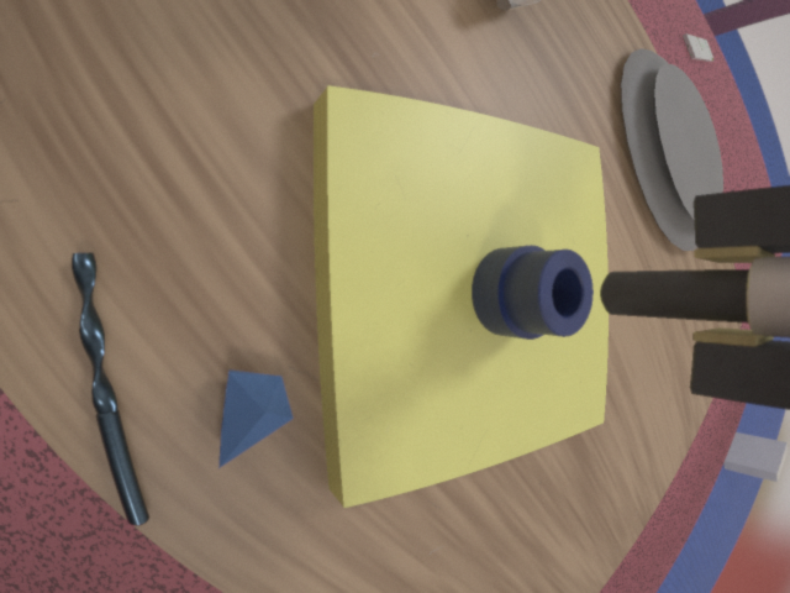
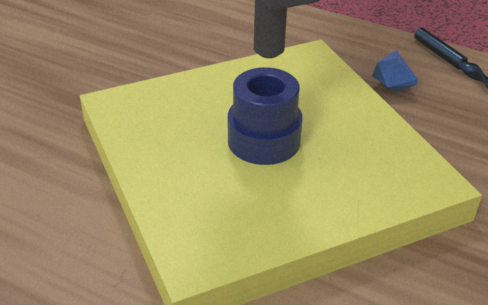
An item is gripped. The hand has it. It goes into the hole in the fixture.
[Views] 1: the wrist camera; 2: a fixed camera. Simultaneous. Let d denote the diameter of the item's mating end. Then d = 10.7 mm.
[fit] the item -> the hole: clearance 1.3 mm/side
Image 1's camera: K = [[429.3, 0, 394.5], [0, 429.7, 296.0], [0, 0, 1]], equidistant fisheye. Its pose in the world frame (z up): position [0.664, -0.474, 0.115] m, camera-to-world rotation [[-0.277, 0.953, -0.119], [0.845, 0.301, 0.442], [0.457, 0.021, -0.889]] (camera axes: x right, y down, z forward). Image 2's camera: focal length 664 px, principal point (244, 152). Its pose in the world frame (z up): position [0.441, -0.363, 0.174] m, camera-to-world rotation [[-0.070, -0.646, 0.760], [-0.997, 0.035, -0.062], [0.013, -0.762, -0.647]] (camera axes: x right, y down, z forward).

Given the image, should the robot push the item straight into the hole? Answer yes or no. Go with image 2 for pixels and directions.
Yes. It's lined up and straight, so slide it straight in.
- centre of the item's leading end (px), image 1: (608, 293)
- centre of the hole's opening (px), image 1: (568, 293)
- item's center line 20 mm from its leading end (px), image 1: (678, 294)
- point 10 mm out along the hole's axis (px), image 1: (598, 293)
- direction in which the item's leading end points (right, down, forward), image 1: [-0.46, -0.02, 0.89]
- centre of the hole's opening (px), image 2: (266, 84)
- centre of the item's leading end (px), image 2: (268, 52)
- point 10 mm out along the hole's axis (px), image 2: (267, 61)
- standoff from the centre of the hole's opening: 13 mm
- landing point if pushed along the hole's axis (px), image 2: (267, 84)
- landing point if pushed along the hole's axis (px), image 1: (568, 292)
